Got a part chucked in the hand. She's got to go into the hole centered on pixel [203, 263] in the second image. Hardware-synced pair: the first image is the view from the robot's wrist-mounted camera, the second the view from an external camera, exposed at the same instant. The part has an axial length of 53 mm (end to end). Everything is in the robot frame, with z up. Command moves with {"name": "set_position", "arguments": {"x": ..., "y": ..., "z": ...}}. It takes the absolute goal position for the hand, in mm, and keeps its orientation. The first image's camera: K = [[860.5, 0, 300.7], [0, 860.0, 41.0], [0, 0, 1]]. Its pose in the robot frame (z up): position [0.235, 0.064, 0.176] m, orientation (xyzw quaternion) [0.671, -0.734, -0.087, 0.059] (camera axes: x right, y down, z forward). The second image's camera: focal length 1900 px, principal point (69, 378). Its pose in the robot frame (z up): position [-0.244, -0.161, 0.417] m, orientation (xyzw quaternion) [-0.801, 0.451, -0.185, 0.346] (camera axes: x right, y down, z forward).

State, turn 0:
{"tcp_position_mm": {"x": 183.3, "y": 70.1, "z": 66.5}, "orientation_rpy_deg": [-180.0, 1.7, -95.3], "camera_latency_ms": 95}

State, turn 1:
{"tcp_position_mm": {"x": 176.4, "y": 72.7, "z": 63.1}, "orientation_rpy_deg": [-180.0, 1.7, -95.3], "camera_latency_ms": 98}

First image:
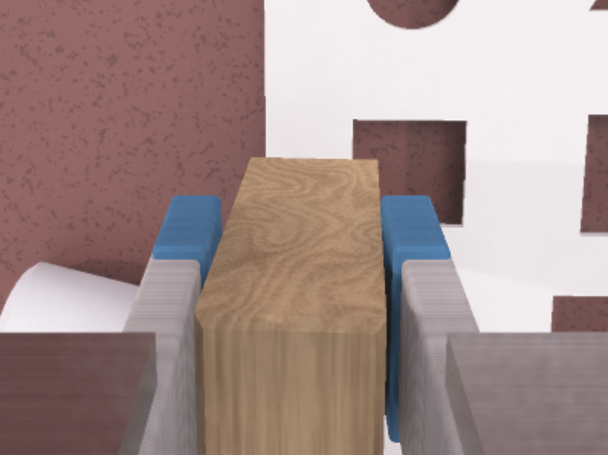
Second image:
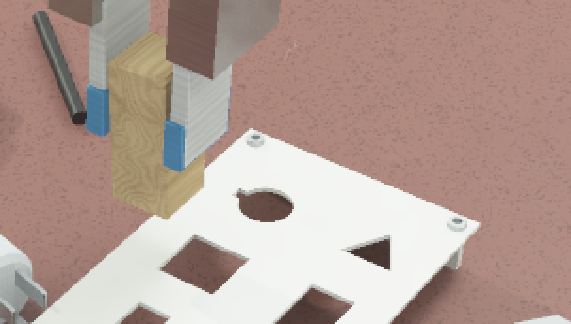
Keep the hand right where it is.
{"name": "set_position", "arguments": {"x": 176.4, "y": 72.7, "z": 63.1}}
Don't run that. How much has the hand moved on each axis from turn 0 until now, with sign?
{"x": -6.9, "y": 2.6, "z": -3.4}
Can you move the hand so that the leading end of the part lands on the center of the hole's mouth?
{"name": "set_position", "arguments": {"x": 174.7, "y": 54.9, "z": 43.2}}
